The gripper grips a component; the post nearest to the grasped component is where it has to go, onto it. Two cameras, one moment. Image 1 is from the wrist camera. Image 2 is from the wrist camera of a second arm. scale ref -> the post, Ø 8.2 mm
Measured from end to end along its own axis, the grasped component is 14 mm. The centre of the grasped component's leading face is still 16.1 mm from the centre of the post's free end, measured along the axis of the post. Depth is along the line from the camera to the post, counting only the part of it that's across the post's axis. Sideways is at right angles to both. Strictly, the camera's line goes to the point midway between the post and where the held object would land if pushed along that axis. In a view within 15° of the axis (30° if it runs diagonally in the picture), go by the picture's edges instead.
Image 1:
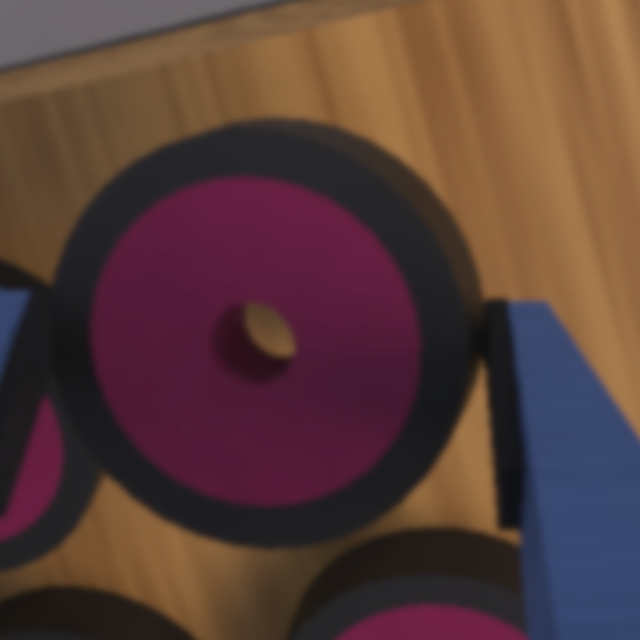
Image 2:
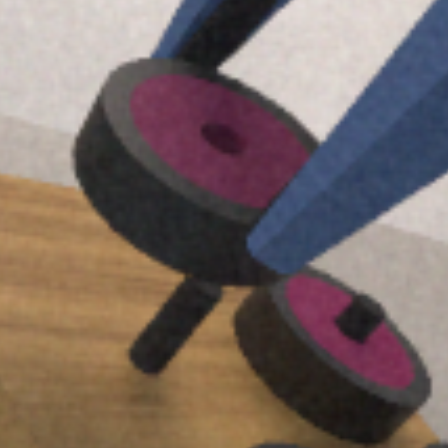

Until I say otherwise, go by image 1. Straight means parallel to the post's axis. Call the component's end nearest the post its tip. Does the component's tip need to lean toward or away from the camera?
It needs to lean toward the camera.
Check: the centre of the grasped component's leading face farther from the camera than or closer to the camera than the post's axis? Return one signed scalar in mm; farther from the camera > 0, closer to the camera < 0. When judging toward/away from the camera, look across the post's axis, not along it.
-15.6
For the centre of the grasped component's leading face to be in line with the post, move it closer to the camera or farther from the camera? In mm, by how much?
15.6 mm farther
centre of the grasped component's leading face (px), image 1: [284, 317]
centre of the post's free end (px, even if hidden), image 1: [317, 391]
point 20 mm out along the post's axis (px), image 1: [294, 465]
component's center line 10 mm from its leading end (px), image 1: [261, 336]
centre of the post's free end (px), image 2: [207, 282]
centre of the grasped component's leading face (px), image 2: [188, 198]
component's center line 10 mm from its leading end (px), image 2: [213, 157]
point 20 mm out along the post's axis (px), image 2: [268, 206]
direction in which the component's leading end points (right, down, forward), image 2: [-0.38, 0.70, 0.60]
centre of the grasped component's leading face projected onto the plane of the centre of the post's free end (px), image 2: [139, 263]
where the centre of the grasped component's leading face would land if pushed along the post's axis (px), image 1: [304, 266]
